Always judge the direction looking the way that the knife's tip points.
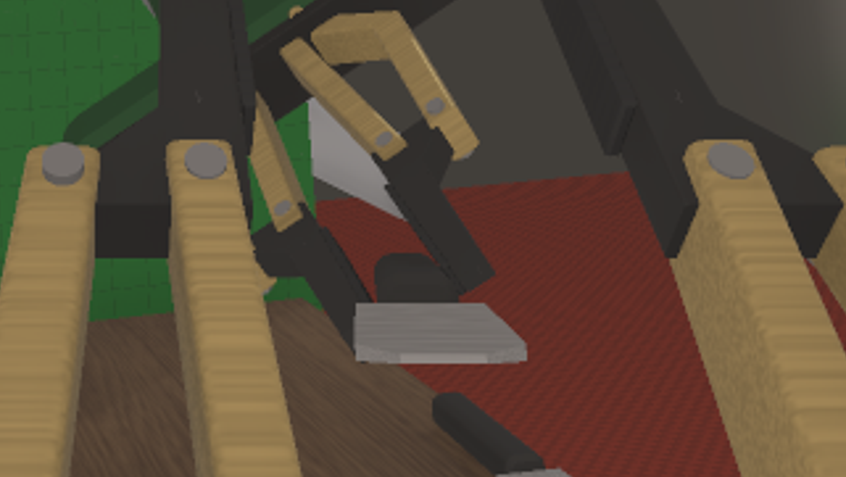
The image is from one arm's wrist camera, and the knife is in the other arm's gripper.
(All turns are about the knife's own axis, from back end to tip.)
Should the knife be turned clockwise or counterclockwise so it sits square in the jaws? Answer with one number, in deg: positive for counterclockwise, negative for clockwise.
-31
